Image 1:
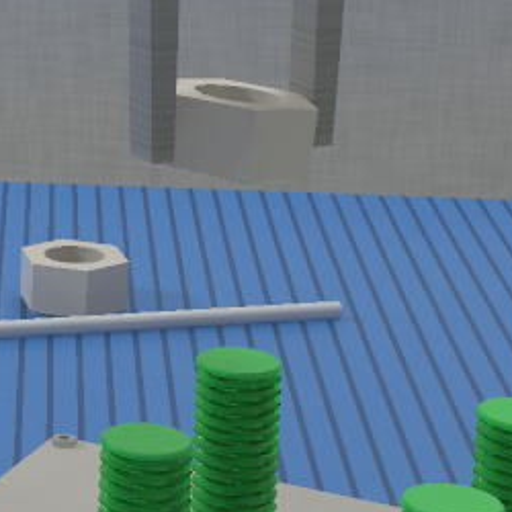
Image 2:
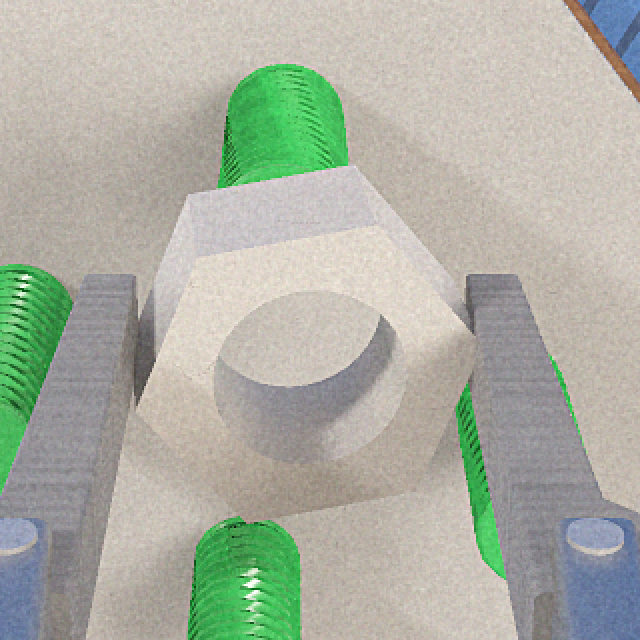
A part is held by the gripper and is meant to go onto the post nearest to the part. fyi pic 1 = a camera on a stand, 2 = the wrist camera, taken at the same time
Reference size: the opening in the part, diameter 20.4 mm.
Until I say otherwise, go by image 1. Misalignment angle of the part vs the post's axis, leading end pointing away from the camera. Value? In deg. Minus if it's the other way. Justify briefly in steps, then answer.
If it were straight, the part would be seen about 75° from end-on
It's seen about 79° from end-on
Its tail end leans 79 - 75 = 4° away from the camera, so its leading end points toward the camera
=> -4

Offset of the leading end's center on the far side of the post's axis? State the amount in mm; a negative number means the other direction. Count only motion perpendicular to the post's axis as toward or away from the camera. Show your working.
Image 1: leading end at [228, 165], post at [238, 359]
Image 2: leading end at [292, 307], post at [282, 230]
Let g be the gap along the axis, d the offset away from image 1's camera, and s the offset to the right in image 1
s ≈ -4.0 mm
In image 1 it looks 44.8 mm out along the axis: 0.95 g + 0.33 d = 44.8
In image 2 it looks 8.6 mm out along the axis: 0.39 g - 0.78 d + 0.49 s = 8.6
Solving: g = 44.2 mm, d = 8.6 mm
=> +8.6

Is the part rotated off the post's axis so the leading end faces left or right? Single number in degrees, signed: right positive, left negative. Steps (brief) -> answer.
Leading end at [228, 165]
10 mm back along its center line: [234, 123]
If it were straight, that would be at [230, 123]
The difference has a component of 4.5 px right
At about 4.48 px/mm, that's 4.5 / 4.48 = 1.0 mm
Its tail end leans asin(1.0 / 10) = 6° that way, so its leading end points left
=> -6
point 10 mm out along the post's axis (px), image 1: [240, 318]
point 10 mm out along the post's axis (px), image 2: [282, 260]
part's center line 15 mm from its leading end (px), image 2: [308, 369]
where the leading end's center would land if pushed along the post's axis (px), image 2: [293, 166]
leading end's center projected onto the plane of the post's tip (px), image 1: [221, 346]
